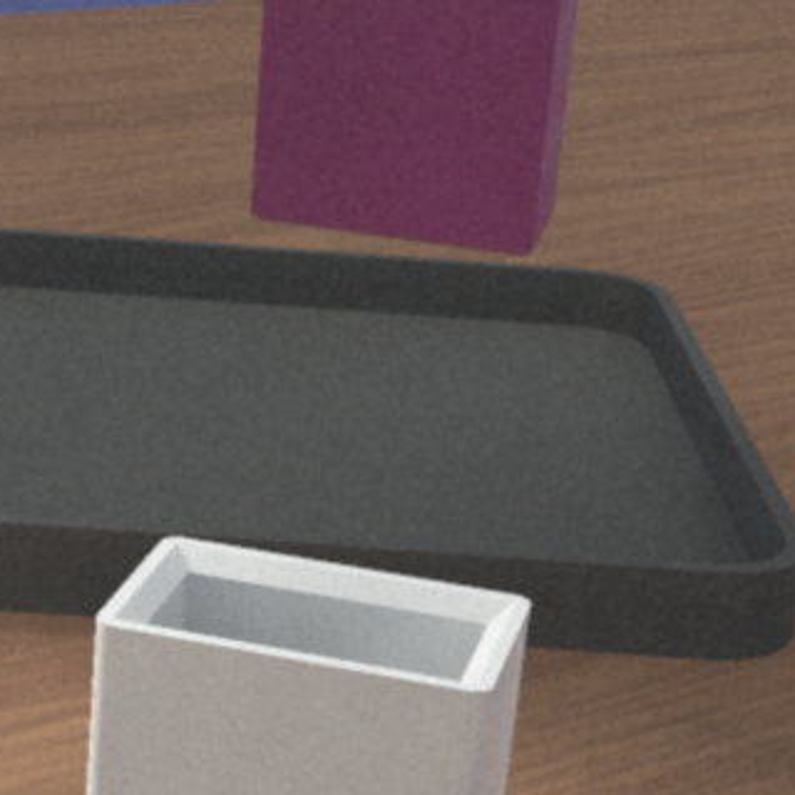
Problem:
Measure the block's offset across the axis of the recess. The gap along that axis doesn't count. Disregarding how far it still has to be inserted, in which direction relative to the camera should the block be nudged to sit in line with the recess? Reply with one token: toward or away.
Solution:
away

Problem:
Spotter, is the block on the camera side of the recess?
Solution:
Yes

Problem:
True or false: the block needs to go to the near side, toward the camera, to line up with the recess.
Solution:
False

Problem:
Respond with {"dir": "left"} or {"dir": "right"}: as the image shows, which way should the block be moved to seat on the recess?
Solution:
{"dir": "left"}

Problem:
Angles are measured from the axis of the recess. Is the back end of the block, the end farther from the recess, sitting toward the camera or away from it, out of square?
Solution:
Toward the camera
